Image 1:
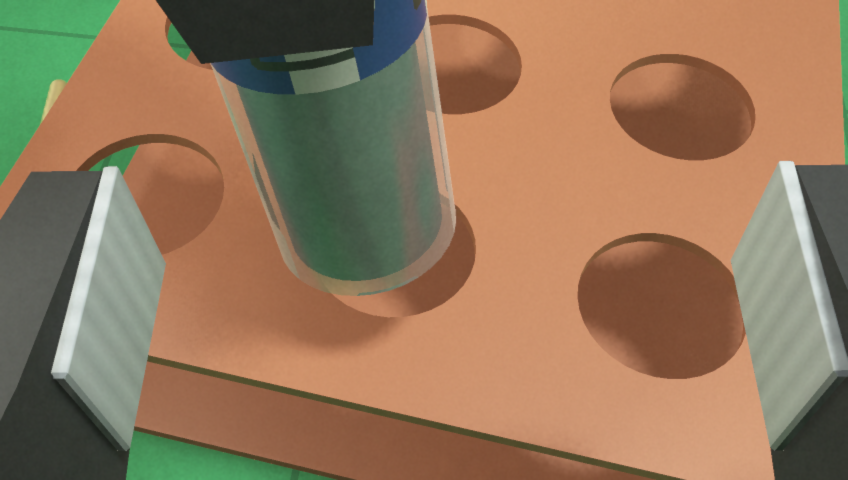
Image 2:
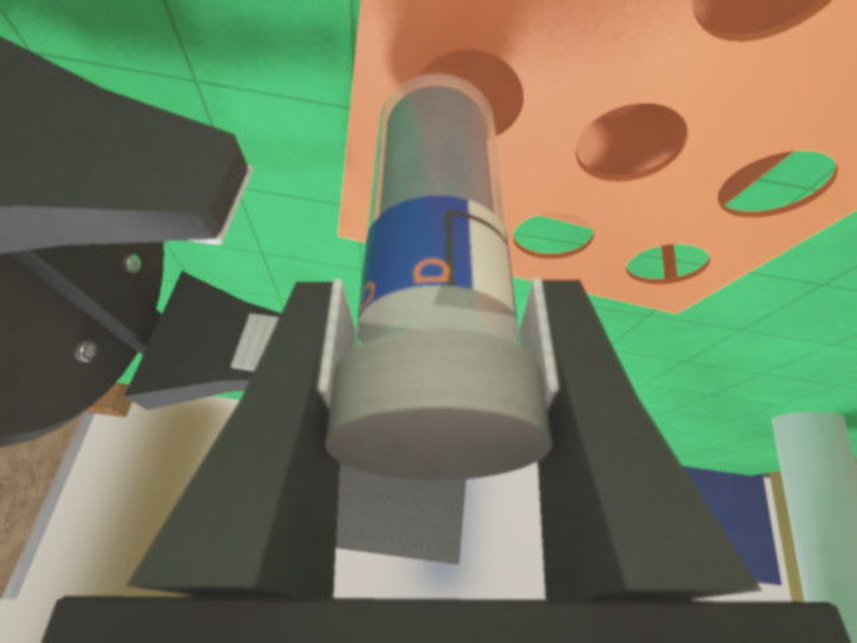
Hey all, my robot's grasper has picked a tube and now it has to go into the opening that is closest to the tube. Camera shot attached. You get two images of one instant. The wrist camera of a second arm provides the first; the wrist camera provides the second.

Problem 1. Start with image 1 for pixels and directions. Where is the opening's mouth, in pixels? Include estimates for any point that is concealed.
(394, 246)
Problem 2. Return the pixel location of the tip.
(367, 229)
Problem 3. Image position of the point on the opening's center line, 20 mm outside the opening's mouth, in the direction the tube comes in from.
(393, 166)
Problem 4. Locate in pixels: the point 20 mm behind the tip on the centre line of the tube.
(341, 125)
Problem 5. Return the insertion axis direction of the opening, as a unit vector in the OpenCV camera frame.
[-0.02, 0.57, 0.82]
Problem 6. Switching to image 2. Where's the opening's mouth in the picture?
(468, 100)
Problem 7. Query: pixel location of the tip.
(435, 127)
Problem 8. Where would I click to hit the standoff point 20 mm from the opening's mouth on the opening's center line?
(460, 164)
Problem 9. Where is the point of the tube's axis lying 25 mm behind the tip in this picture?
(436, 207)
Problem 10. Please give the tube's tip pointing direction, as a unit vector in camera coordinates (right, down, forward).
[0.01, -0.84, 0.55]
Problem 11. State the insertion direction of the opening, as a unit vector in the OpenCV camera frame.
[0.12, -0.90, 0.42]
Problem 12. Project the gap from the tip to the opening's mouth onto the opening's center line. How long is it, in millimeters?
13.5 mm
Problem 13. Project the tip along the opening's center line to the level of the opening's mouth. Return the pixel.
(442, 85)
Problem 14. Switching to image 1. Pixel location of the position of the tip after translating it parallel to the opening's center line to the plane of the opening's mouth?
(370, 279)
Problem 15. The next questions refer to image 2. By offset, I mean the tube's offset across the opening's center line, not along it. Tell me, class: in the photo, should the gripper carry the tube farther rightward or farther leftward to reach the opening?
It should carry it farther rightward.
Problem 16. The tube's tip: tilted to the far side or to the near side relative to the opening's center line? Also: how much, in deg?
far side, 8.6°
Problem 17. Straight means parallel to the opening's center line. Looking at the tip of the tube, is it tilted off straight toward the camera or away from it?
Away
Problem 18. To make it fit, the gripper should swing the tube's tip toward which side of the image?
Right
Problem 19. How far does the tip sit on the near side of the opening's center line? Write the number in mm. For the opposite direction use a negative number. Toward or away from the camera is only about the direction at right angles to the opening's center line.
3.1
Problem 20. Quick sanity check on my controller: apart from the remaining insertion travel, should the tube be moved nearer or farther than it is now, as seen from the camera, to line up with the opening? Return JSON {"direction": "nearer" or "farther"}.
{"direction": "farther"}
